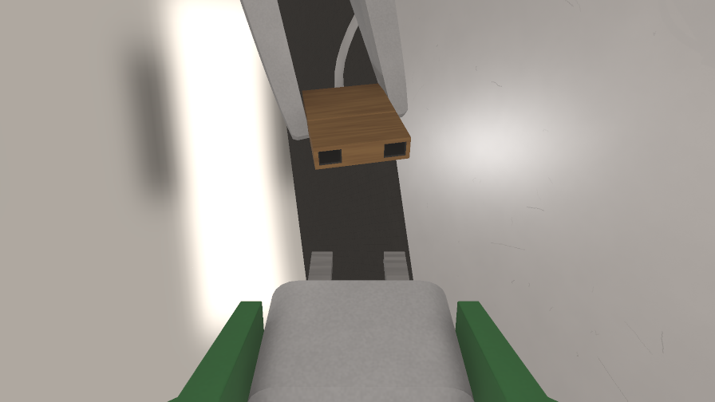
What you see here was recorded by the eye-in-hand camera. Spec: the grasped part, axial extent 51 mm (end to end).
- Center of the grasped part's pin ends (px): (358, 255)
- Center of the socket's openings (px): (363, 153)
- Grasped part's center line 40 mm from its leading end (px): (360, 372)
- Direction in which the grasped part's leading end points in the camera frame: [0.00, -0.54, 0.84]
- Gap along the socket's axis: 27.2 mm
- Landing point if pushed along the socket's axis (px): (344, 201)
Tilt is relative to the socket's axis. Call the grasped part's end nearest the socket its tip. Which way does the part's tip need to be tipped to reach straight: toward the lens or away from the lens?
Toward the lens, by 9°.
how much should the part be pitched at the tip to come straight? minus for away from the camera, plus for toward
+9°
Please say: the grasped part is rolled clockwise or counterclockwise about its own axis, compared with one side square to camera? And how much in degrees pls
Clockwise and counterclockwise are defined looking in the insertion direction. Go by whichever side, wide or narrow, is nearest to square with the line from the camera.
Clockwise, 1 degree
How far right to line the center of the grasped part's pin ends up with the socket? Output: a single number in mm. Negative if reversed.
+11.1
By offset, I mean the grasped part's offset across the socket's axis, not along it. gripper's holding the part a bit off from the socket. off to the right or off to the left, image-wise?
to the left
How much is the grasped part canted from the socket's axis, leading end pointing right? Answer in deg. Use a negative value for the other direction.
+8
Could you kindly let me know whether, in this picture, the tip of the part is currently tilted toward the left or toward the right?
The tip is tilted toward the right.
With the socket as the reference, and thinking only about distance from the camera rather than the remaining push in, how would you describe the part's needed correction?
Closer to the camera
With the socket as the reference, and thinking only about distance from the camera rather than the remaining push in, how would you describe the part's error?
Further from the camera than the target
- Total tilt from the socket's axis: 12 degrees
